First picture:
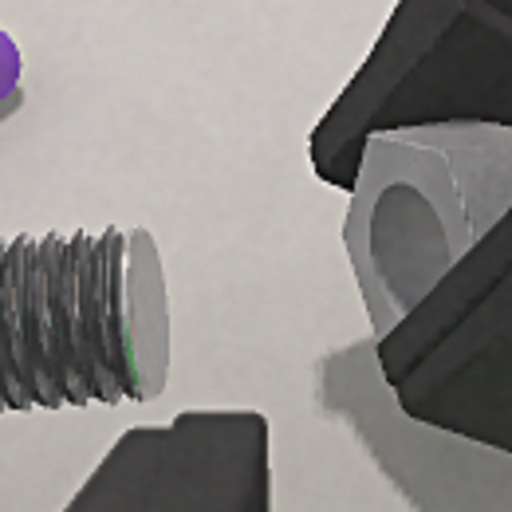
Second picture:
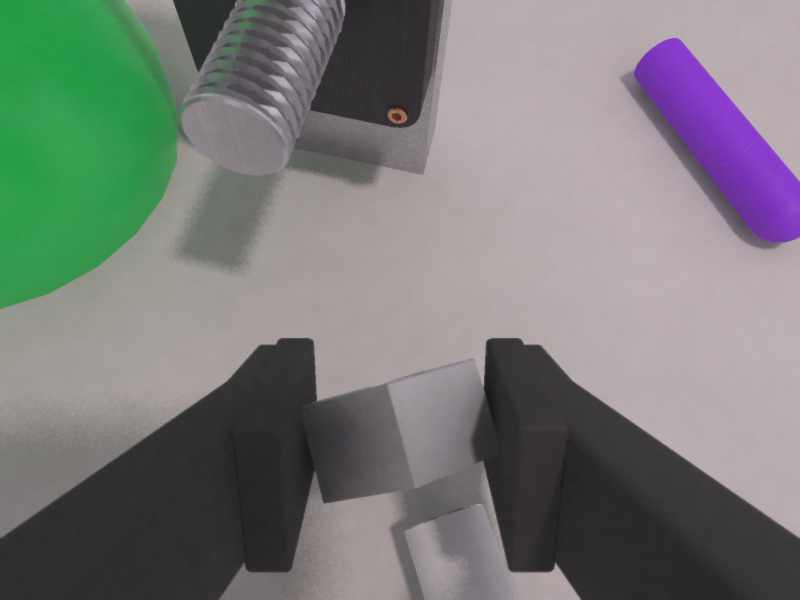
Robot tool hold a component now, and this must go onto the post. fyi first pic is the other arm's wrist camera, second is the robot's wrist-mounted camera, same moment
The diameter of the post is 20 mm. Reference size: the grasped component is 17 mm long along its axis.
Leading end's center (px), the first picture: (409, 256)
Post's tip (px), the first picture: (152, 312)
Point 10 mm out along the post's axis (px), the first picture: (243, 305)
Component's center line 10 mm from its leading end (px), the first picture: (467, 244)
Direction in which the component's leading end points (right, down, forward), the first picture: [-0.83, 0.20, -0.52]
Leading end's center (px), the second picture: (388, 381)
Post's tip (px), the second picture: (233, 141)
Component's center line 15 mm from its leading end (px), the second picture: (408, 458)
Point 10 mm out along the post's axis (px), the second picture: (212, 186)
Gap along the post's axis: 27 mm
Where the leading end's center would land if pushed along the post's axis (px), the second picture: (417, 261)
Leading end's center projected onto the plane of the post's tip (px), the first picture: (213, 272)

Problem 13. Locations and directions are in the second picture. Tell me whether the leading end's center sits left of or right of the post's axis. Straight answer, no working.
Right

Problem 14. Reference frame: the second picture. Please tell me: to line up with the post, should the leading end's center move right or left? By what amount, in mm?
Left, 40 mm

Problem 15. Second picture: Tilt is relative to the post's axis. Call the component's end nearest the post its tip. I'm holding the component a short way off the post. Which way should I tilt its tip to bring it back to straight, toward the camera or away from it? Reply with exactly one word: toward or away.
away

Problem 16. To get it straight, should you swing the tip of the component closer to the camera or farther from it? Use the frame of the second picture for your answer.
farther

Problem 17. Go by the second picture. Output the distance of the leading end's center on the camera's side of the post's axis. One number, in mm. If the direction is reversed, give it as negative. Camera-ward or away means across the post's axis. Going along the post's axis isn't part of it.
-18
